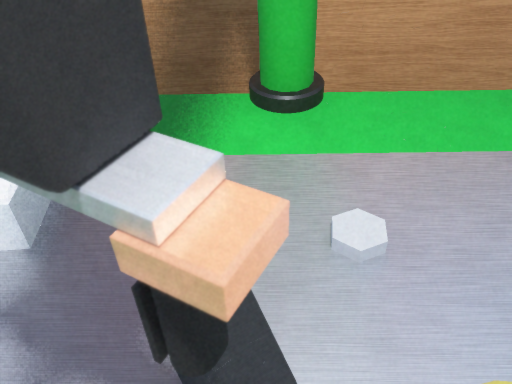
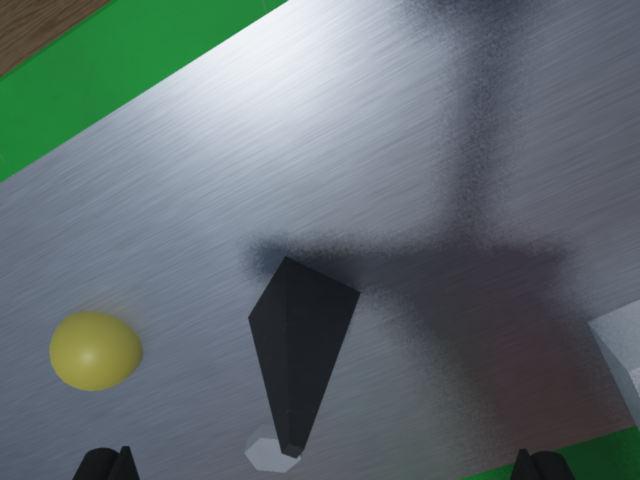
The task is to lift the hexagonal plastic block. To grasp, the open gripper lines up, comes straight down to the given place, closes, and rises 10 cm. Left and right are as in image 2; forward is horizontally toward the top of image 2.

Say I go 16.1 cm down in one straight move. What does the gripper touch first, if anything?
Nothing
